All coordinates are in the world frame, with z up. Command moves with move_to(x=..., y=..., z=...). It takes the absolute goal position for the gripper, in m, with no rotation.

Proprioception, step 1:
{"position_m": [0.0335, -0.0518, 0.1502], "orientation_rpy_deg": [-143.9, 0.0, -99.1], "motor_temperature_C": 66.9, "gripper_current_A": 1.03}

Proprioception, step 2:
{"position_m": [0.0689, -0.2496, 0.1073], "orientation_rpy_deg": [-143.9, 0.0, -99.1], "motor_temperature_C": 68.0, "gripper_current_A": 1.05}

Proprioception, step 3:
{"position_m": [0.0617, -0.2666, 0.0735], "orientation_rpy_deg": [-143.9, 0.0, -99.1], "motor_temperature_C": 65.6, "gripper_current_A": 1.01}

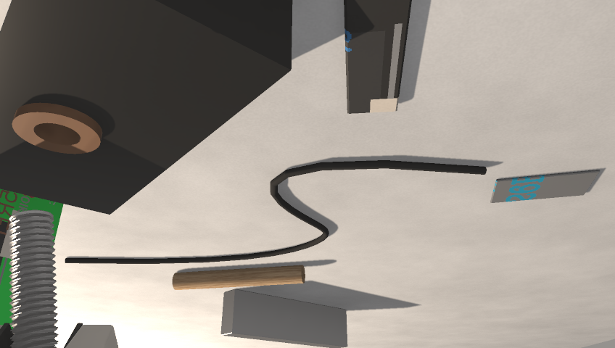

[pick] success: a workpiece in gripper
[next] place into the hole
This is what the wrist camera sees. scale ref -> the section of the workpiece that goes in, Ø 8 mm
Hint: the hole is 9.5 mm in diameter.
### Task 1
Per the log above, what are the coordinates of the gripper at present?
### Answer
[0.0617, -0.2666, 0.0735]

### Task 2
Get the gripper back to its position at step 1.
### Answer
move_to(x=0.0335, y=-0.0518, z=0.1502)
